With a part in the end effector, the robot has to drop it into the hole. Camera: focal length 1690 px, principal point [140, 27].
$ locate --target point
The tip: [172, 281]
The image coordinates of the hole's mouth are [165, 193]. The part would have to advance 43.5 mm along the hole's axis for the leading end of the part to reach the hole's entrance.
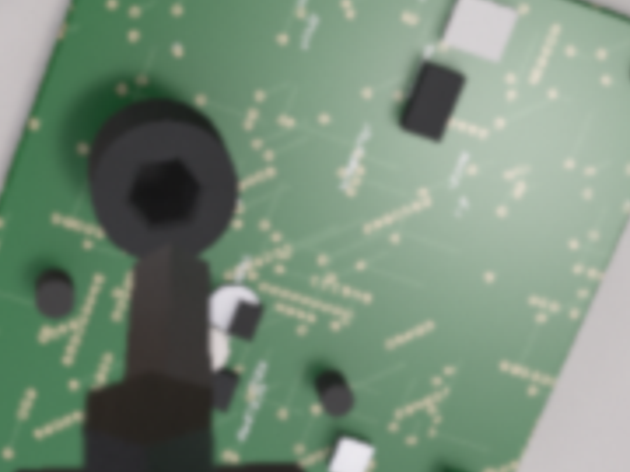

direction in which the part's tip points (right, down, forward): [0.03, -0.29, 0.96]
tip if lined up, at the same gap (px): [208, 347]
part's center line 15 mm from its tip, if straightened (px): [189, 350]
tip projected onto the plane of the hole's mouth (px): [136, 140]
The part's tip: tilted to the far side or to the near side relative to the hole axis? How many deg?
3.0 degrees to the near side
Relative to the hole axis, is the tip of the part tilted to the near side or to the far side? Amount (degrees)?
3.0 degrees to the near side
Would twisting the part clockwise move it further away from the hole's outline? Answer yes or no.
No
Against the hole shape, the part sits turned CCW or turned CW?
CCW
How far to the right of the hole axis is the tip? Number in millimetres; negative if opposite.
-1.6
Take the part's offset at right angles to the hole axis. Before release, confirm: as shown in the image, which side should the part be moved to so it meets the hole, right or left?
Right
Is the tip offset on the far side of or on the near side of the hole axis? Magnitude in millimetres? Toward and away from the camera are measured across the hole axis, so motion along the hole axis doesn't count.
6.9 mm to the near side
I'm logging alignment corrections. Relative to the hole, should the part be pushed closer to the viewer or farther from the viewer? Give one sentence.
It should be pushed farther from the viewer.
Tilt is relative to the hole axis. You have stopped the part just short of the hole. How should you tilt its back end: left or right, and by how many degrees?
Right, 6.9°
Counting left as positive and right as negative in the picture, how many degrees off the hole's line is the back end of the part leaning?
6.9°
